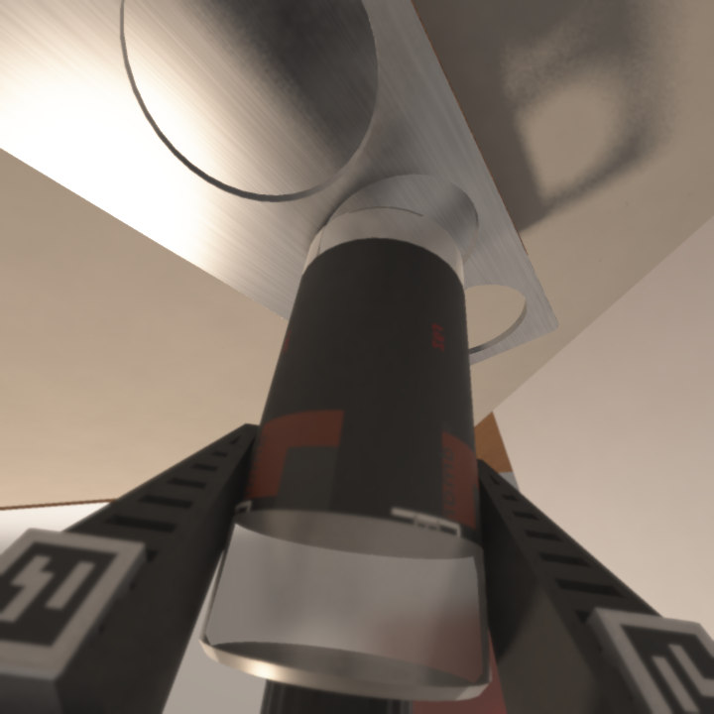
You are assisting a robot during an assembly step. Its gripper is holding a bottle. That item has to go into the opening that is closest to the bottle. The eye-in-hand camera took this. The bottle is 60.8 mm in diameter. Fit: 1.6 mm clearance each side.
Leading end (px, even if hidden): x=383, y=272
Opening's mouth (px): x=399, y=250
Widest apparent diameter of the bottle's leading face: 143 px
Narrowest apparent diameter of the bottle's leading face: 110 px
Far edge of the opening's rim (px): x=409, y=299
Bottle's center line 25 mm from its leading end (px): x=378, y=319
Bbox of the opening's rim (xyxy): [320, 174, 478, 302]
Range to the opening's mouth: 15.4 cm
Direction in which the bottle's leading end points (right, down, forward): [0.11, -0.82, 0.56]
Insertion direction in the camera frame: [-0.11, -0.84, 0.53]
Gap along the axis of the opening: 8 mm
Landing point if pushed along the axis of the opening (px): x=380, y=257
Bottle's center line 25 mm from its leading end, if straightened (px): x=394, y=321

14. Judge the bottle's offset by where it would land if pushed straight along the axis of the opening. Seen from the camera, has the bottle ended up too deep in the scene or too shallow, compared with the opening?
Too deep

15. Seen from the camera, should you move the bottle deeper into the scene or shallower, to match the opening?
Shallower

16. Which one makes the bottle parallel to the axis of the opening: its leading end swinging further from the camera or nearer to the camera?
Nearer

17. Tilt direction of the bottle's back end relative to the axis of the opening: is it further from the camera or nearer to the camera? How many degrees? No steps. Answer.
5 degrees nearer

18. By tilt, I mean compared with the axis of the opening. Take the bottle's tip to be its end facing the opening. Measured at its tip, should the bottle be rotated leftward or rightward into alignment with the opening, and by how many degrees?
Leftward, 12°

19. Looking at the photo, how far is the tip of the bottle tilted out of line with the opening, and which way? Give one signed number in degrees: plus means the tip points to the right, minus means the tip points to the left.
12°
